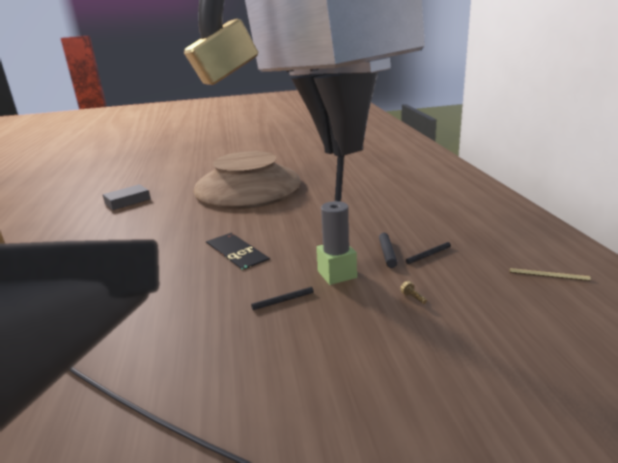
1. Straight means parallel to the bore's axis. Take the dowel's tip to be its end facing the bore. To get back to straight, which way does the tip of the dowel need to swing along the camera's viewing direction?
Away from the camera
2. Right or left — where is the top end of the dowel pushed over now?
It is pushed over to the right.
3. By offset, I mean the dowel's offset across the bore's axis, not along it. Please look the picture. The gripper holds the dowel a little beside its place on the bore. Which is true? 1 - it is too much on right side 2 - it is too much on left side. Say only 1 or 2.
1
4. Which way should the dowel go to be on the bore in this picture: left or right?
left
